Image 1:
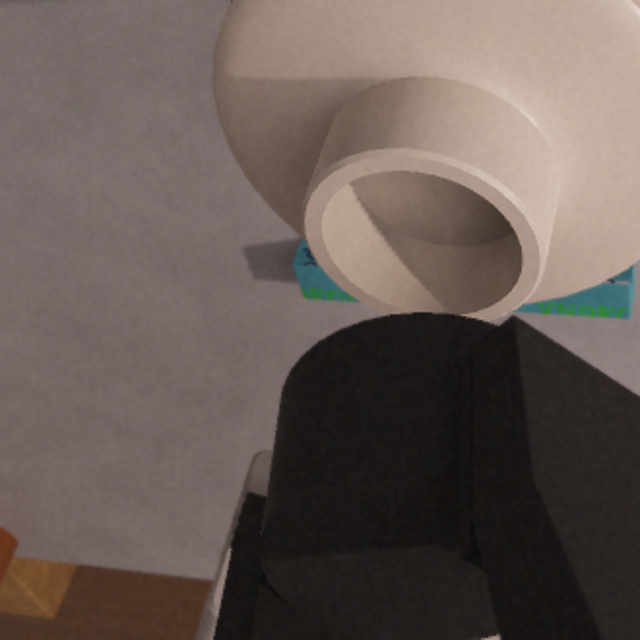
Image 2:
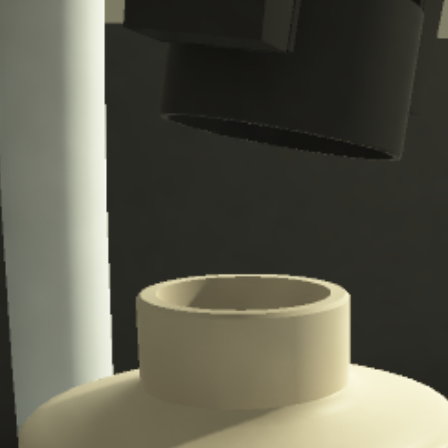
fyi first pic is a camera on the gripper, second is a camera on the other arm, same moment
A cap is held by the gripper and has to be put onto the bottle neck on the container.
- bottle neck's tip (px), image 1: x=421, y=248
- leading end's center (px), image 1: x=428, y=417
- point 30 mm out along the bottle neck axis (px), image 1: x=377, y=407
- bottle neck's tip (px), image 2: x=244, y=292
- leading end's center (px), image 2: x=282, y=138
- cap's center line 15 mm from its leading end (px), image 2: x=294, y=50
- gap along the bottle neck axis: 27.5 mm
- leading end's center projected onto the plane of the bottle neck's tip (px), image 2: x=284, y=295
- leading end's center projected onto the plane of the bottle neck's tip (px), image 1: x=464, y=273
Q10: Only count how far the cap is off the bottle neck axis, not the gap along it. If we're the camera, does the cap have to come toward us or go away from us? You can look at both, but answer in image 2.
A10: away from us
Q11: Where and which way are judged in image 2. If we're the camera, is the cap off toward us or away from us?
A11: toward us
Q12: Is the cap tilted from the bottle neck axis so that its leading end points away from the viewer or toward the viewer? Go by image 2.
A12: toward
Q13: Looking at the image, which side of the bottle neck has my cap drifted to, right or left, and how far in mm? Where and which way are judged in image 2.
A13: Right, 7.0 mm
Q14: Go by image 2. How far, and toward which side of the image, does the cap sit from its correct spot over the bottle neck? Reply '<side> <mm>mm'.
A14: right 7.0mm
